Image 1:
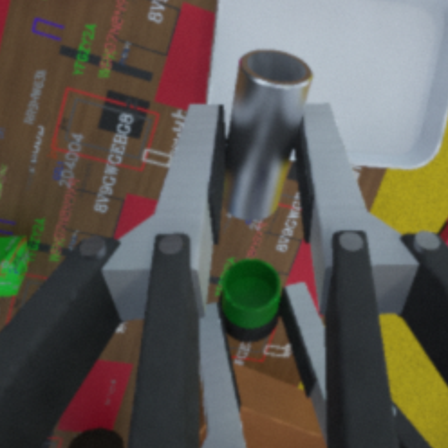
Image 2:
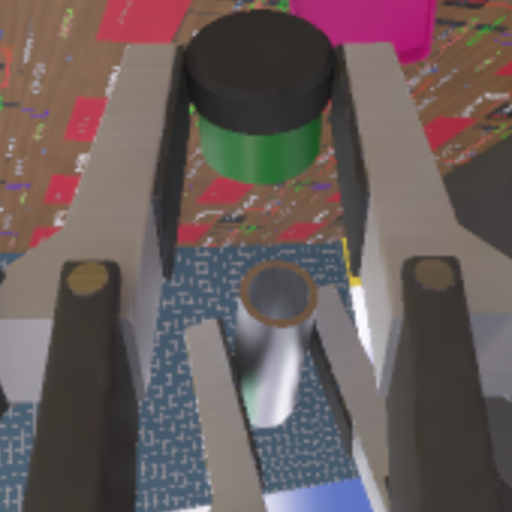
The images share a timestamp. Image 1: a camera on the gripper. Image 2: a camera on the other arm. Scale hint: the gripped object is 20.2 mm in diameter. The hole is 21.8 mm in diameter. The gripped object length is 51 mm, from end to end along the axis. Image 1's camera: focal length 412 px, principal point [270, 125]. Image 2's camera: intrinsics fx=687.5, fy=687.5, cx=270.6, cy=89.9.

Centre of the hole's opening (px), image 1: [251, 282]
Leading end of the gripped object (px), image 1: [248, 197]
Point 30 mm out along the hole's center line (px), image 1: [256, 237]
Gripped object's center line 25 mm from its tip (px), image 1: [260, 140]
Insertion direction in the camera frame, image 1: [-0.08, 0.80, 0.59]
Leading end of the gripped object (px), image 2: [279, 292]
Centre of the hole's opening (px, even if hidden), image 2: [260, 141]
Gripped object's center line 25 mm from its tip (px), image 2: [270, 346]
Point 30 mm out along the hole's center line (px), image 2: [261, 233]
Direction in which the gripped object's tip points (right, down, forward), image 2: [0.09, -0.78, -0.61]
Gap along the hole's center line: 53.2 mm
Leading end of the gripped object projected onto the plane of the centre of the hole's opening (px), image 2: [282, 142]
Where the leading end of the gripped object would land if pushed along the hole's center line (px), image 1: [242, 286]
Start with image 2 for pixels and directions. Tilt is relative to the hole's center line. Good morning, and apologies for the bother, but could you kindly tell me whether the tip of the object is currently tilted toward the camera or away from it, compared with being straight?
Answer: Away
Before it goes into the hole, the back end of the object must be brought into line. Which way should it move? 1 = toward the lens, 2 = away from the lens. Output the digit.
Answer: 2
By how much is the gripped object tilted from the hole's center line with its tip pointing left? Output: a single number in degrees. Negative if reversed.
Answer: -5
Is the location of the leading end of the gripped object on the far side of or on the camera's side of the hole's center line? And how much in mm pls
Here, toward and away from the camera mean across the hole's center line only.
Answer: 0.5 mm to the camera's side
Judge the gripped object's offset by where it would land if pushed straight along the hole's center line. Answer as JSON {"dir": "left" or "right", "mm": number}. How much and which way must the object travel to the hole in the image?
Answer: {"dir": "left", "mm": 4.4}
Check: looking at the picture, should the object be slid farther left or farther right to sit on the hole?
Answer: Farther left
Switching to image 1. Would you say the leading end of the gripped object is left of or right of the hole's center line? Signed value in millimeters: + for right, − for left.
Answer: -4.0
